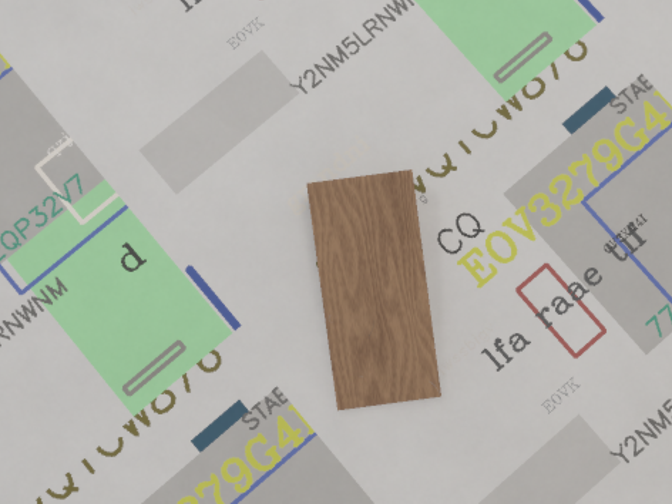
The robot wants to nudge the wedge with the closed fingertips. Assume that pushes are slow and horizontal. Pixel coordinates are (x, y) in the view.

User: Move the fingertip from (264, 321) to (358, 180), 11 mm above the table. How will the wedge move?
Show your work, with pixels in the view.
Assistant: In the view, it goes mostly up.
The center of mass is at (371, 263).
The push's line passes left of the center of mass.
Pushing up, left of the center of mass, turns it clockwise.
Answer: It slides, and turns clockwise by about 25° (seen from above).
